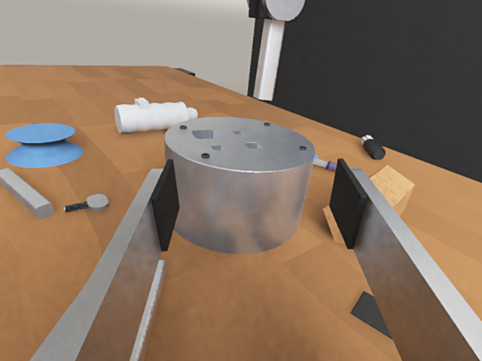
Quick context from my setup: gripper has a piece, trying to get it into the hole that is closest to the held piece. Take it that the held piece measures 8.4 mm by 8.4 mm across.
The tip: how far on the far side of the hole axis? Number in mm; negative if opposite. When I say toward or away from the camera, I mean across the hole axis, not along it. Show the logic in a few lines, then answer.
Tip at (262, 98), hole at (253, 145)
Gap along the axis ≈ 27.0 mm
Pushed straight in, it lands at (256, 146)
Its miss has a component of 0.5 px towards the camera
Scale that way ≈ 0.63 px/mm
Offset = 0.5 / 0.63 = 0.8 mm
Answer: -0.8
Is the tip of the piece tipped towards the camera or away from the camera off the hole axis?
Towards
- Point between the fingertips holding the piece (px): (272, 19)
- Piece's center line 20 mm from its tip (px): (269, 57)
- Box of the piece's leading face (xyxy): [252, 96, 273, 100]
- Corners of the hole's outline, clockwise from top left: (243, 143), (256, 142), (263, 147), (249, 148)
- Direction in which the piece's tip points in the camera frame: [-0.14, 0.91, 0.39]
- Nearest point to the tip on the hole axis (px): (259, 97)
